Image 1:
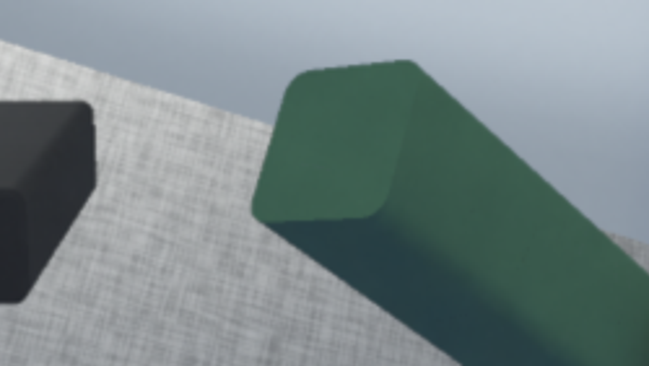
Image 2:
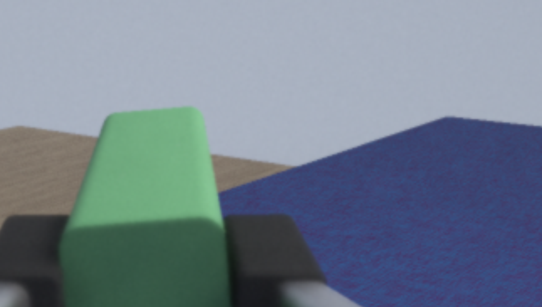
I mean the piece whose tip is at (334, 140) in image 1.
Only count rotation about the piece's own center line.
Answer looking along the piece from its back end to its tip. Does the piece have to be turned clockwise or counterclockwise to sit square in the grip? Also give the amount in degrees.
5° clockwise
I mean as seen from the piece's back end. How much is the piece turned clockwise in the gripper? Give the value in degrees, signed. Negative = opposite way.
-5
